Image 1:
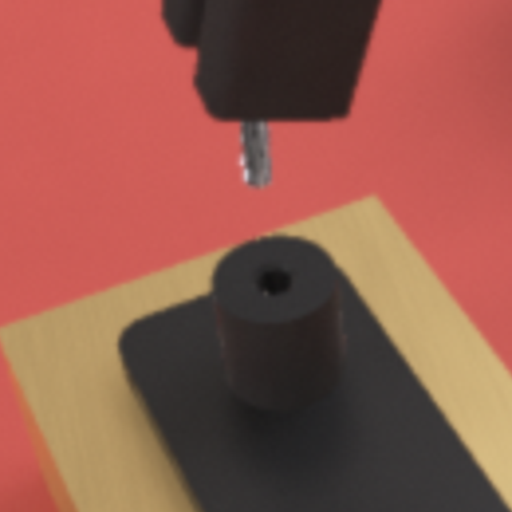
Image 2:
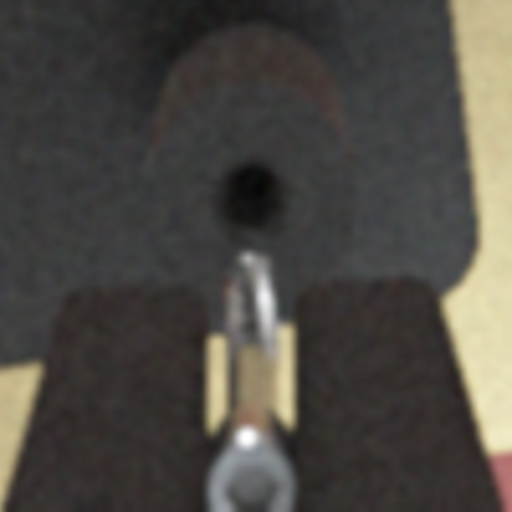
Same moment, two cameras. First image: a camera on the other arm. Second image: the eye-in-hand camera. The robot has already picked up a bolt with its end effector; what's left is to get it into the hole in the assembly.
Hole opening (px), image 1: (274, 277)
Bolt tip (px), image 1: (258, 180)
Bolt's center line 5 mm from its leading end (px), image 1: (255, 141)
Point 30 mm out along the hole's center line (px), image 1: (244, 50)
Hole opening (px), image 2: (251, 200)
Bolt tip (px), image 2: (252, 280)
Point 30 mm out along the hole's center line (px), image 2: (253, 416)
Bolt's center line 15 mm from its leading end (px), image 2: (251, 414)
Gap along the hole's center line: 14.0 mm
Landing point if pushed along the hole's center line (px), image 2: (251, 195)
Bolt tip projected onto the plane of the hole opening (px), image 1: (271, 278)
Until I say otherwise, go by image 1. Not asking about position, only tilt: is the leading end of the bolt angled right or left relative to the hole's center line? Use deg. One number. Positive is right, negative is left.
-2.5
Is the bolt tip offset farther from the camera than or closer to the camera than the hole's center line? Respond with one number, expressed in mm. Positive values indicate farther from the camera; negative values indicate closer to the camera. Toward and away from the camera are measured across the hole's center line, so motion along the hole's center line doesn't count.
-0.1
